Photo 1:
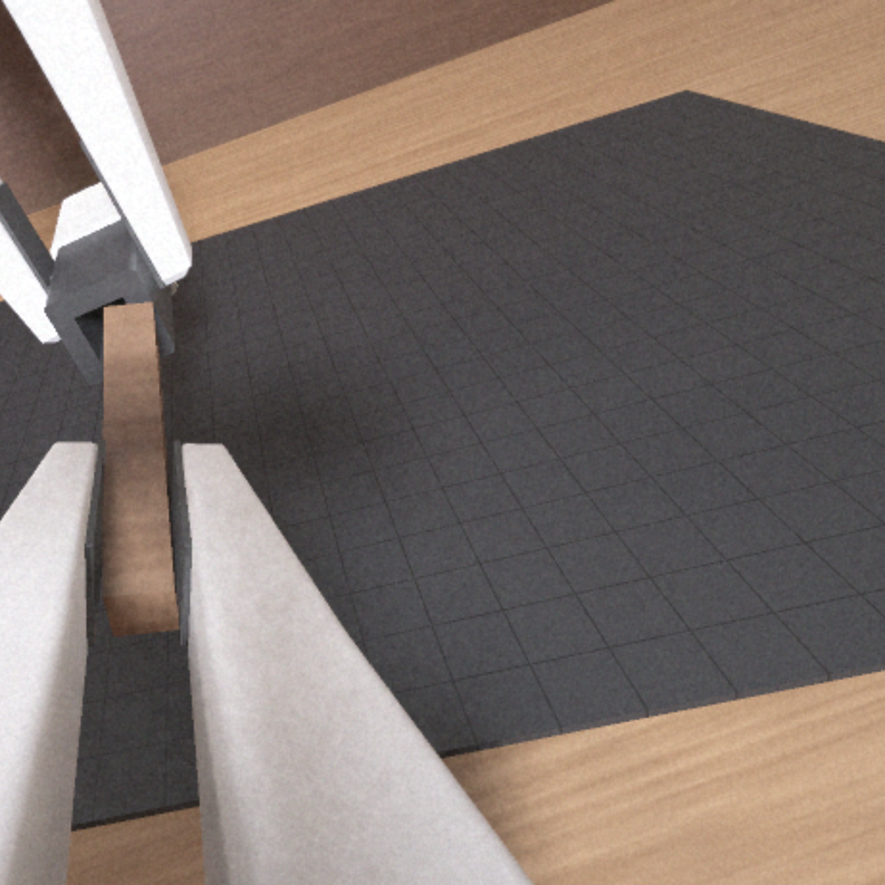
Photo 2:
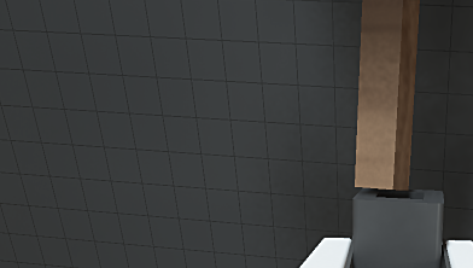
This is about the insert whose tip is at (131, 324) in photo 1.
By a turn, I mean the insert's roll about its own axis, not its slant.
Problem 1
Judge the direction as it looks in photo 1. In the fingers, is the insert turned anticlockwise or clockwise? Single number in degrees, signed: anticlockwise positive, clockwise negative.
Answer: 7

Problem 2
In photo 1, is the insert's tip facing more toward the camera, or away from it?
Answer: away

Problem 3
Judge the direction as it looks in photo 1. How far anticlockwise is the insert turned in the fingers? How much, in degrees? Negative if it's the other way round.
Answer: 7
